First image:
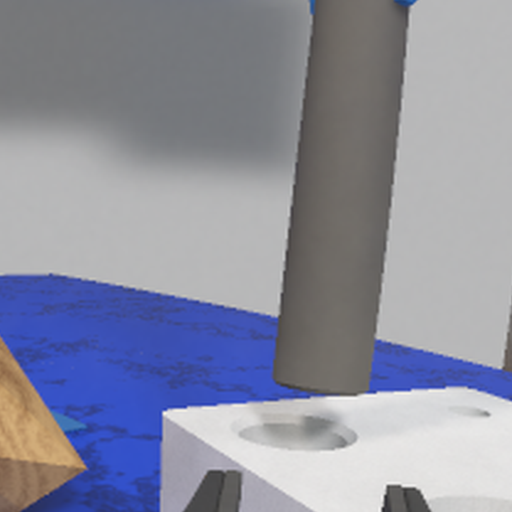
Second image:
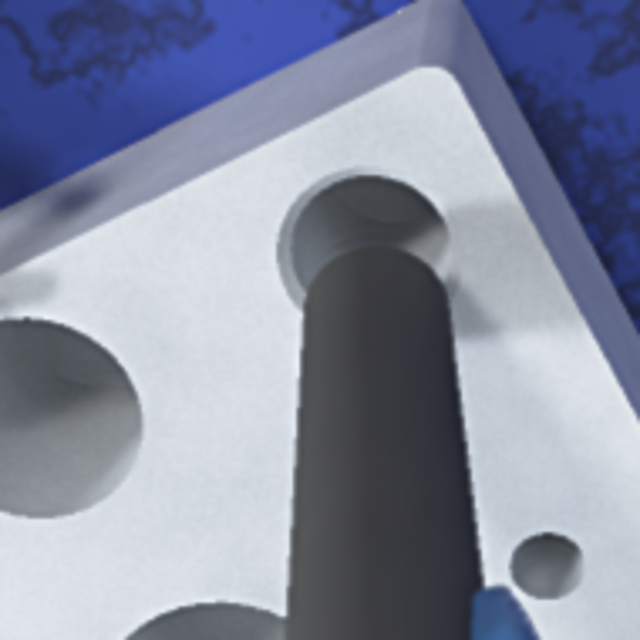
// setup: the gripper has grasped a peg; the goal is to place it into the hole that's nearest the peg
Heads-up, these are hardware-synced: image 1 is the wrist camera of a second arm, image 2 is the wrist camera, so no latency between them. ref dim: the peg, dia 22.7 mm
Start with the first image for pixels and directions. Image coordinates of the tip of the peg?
(319, 387)
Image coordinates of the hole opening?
(294, 430)
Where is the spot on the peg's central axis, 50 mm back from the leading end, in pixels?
(344, 174)
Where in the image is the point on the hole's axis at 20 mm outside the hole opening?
(301, 345)
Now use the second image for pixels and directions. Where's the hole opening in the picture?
(370, 256)
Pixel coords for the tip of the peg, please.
(376, 311)
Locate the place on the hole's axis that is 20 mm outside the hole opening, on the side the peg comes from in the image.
(360, 302)
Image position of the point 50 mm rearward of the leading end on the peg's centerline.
(382, 469)
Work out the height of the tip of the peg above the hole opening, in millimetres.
10 mm
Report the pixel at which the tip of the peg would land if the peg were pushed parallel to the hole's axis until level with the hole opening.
(381, 287)
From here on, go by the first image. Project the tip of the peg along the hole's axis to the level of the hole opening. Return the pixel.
(315, 429)
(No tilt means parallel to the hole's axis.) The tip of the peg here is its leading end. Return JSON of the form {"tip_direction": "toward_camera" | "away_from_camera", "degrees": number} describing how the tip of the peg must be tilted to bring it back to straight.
{"tip_direction": "away_from_camera", "degrees": 5}
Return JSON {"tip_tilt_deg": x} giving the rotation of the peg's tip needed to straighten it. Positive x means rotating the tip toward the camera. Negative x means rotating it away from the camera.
{"tip_tilt_deg": -5}
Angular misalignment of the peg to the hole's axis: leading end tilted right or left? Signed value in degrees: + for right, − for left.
-1
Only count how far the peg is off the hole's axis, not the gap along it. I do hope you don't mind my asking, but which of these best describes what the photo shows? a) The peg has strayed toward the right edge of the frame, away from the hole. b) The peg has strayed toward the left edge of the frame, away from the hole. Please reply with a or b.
a
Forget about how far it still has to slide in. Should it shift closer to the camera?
Yes
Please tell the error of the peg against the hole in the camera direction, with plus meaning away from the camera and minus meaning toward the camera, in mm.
+2 mm
